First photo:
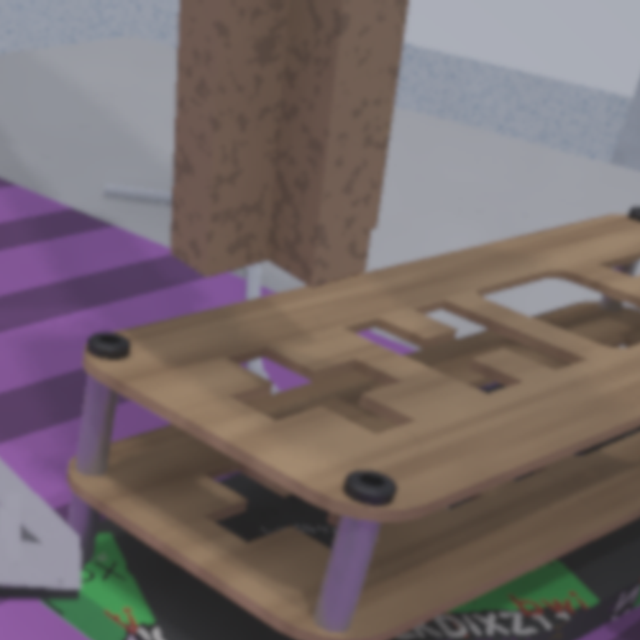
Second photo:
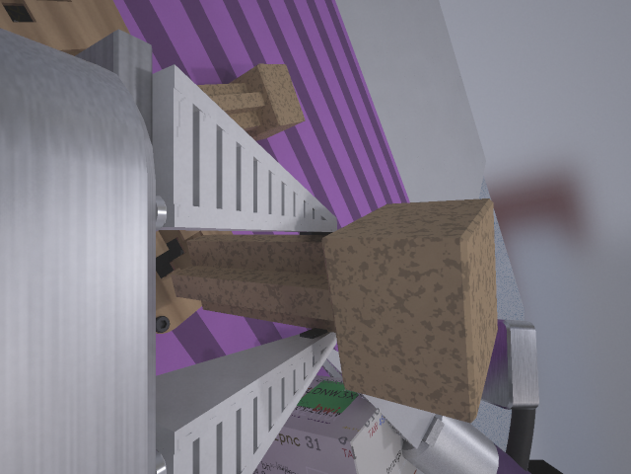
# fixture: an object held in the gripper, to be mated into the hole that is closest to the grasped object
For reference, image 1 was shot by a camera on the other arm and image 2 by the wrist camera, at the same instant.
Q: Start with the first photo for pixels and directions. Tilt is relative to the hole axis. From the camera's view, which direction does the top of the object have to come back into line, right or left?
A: Right
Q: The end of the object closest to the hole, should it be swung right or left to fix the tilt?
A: It should be swung left.
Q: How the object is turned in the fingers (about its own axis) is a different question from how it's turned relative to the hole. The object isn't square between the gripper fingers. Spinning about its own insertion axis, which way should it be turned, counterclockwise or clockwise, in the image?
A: clockwise
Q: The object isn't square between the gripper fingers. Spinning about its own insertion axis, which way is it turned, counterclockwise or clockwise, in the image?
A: counterclockwise
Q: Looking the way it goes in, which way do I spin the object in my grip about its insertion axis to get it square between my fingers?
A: Clockwise
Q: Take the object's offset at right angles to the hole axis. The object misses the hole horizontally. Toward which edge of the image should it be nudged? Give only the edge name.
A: right
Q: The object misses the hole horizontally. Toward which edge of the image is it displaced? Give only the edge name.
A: left
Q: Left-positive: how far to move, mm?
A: -10.5 mm
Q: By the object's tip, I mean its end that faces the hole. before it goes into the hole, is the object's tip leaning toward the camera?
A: no
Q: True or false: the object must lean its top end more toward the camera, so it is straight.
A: False
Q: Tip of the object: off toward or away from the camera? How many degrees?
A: Away, 7°
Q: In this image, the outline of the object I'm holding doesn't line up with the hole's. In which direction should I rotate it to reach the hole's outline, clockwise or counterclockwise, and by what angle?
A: Counterclockwise, 11°.
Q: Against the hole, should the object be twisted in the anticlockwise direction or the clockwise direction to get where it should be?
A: anticlockwise
